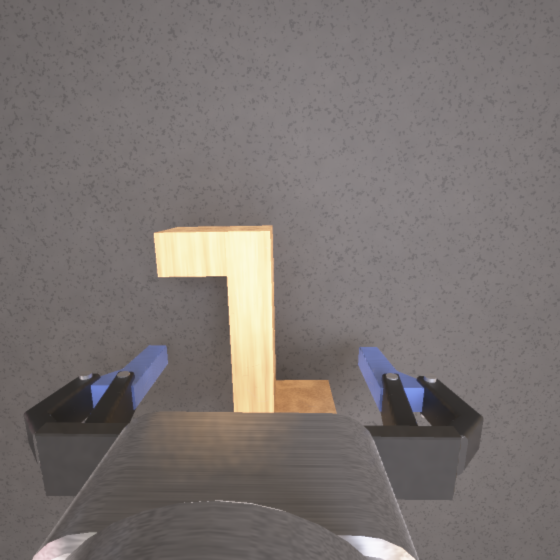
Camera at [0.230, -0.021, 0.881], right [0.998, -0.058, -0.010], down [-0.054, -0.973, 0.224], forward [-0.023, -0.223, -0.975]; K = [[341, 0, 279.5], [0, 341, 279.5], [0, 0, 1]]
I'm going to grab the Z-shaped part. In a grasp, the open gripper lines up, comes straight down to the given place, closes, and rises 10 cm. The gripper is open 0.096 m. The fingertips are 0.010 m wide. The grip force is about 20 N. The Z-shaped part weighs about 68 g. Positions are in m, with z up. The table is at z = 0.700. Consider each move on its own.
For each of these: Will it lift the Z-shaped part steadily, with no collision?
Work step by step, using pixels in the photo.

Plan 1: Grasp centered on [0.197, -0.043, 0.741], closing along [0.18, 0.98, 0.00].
Open fingertips: [198, 363] and [216, 136]
Their height above the table: 0.041 m
Way in: clear.
Between the pads: nothing. They close 0.006 m short of it.
Answer: No.

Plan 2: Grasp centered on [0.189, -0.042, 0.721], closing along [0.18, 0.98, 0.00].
Open fingertips: [192, 343] and [206, 143]
Their height above the table: 0.021 m
Way in: clear.
The fingers overlap it by 0.014 m from their tips.
Width at the pads: 0.020 m
Once gripped, the pads press on it about 5° from head-on.
Weight: about 68 g
Center of mass: [254, 335], 0.051 m horizontally from the middle of where it's gripped
The pads can hold that.
Answer: Yes.

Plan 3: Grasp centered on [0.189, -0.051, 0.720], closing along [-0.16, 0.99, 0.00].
Open fingertips: [173, 169] and [227, 359]
Their height above the table: 0.020 m
Way in: a finger hits the Z-shaped part at [237, 387].
Answer: No.

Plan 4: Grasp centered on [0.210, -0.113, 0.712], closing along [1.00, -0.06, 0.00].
Open fingertips: [167, 374] and [344, 376]
Their height above the table: 0.012 m
Way in: clear.
The fingers overlap it by 0.022 m from their tips.
Width at the pads: 0.018 m
Once gripped, the pads press on it head-on.
Weight: about 68 g
Center of mass: [254, 335], 0.025 m horizontally from the middle of where it's gripped
The pads can hold that.
Answer: Yes.

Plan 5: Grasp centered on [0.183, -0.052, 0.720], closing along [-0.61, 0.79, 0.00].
Open fingertips: [117, 194] and [255, 342]
Their height above the table: 0.020 m
Way in: a finger hits the Z-shaped part at [262, 348].
Answer: No.

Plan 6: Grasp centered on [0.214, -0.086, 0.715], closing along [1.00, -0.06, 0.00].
Open fingertips: [166, 330] and [351, 331]
Their height above the table: 0.015 m
Way in: clear.
The fingers overlap it by 0.020 m from their tips.
Width at the pads: 0.018 m
Once gripped, the pads press on it head-on.
Weight: about 68 g
Center of mass: [254, 335], 0.001 m horizontally from the middle of where it's gripped
The pads can hold that.
Answer: Yes.
